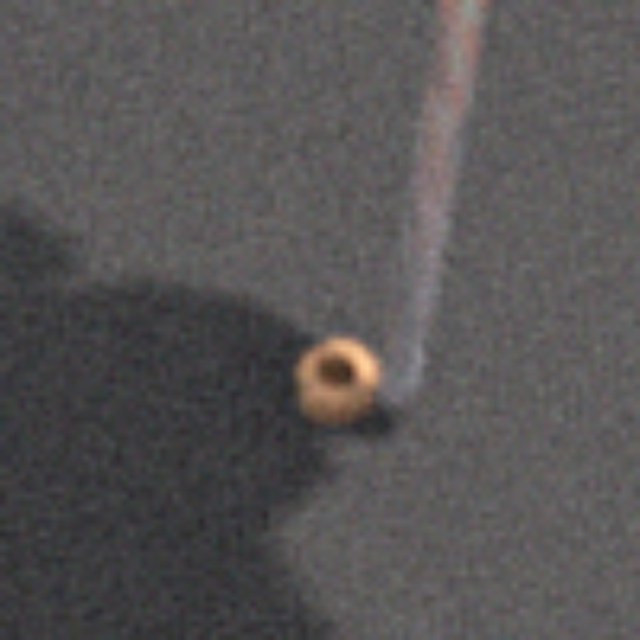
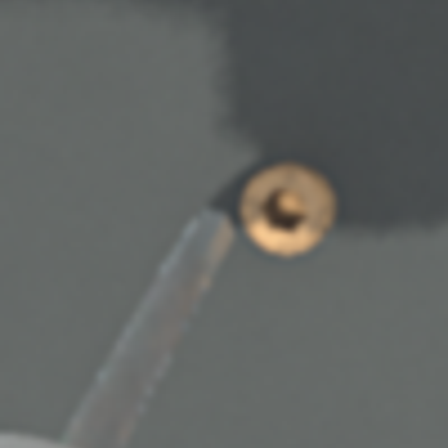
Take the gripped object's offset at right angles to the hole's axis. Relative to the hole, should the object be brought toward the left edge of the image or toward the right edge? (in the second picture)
It should be brought toward the right edge.

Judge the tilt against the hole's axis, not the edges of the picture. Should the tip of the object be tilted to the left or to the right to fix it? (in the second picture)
The tip should be tilted to the right.

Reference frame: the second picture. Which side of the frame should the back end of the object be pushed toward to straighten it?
Left

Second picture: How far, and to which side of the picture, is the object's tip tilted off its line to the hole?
3° to the left

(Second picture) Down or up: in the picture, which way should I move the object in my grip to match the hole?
up

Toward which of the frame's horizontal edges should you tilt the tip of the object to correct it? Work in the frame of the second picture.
Toward the bottom edge
